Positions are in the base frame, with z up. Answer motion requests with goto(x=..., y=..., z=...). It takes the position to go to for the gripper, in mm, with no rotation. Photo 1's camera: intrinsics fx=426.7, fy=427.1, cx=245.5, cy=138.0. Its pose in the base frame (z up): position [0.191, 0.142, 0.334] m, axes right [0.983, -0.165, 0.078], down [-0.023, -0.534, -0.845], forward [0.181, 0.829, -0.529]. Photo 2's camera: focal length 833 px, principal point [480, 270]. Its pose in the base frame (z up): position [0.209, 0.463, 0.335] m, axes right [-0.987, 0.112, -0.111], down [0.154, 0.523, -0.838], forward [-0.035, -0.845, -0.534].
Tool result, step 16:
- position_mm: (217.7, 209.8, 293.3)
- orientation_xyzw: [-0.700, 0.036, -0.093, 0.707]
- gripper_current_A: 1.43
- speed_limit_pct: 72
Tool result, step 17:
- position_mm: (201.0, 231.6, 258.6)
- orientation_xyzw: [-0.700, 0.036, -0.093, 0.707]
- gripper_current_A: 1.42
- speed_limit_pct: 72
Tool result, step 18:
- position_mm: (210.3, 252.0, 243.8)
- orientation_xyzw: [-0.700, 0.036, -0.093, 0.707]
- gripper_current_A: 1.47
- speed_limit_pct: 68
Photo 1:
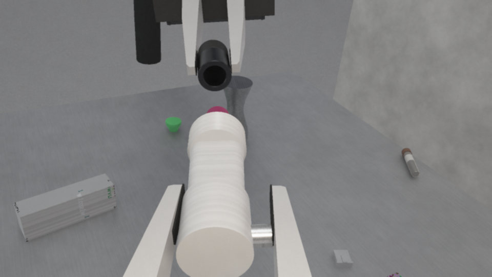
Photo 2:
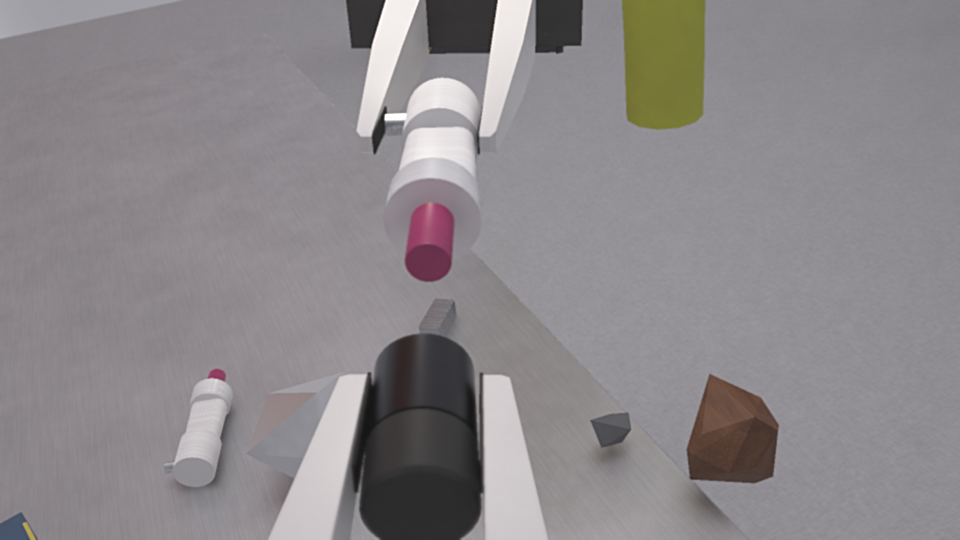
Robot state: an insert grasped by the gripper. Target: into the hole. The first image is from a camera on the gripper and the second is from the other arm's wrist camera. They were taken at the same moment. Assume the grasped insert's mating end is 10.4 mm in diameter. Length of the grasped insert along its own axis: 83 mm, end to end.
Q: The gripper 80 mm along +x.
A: goto(x=290.3, y=252.0, z=243.8)

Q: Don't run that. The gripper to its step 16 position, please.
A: goto(x=217.7, y=209.8, z=293.3)
